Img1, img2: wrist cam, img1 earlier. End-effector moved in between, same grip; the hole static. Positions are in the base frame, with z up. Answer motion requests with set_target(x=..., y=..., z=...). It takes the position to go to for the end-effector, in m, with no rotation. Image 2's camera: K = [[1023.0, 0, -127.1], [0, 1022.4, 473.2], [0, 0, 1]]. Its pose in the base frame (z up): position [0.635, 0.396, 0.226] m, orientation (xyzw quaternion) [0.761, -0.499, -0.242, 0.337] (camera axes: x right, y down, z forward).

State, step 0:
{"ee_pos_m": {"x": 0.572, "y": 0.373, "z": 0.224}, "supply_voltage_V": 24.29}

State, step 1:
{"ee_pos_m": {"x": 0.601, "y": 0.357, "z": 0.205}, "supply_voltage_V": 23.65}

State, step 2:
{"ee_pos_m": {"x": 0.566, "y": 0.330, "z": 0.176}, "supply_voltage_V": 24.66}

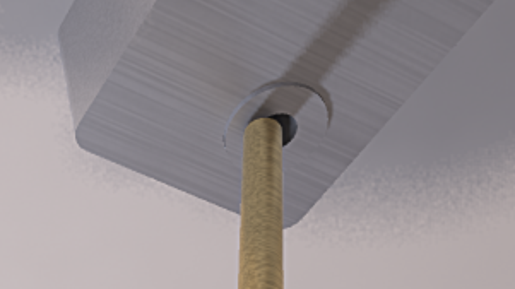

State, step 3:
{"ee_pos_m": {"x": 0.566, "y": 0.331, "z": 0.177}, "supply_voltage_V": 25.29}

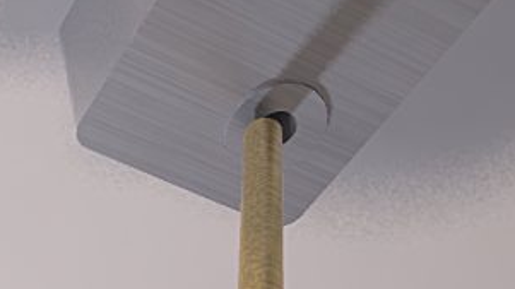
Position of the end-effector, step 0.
{"x": 0.572, "y": 0.373, "z": 0.224}
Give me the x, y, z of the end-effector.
{"x": 0.566, "y": 0.331, "z": 0.177}
